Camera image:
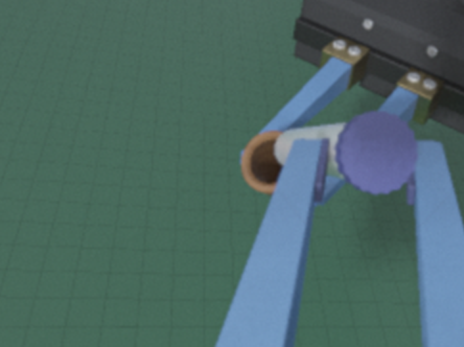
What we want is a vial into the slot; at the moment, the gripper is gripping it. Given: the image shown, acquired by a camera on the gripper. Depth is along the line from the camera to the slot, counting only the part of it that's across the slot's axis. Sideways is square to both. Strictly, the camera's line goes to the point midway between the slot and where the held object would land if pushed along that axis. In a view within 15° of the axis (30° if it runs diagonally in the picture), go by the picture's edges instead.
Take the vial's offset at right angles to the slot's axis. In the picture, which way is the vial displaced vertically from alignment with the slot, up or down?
Up
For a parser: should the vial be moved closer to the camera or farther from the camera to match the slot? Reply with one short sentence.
It should be moved farther from the camera.
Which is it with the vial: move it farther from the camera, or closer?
Move it farther from the camera, 6.1 mm.
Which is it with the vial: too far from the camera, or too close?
Too close to the camera, 6.1 mm.
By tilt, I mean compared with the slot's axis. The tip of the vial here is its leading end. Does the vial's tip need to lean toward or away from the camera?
It needs to lean toward the camera.
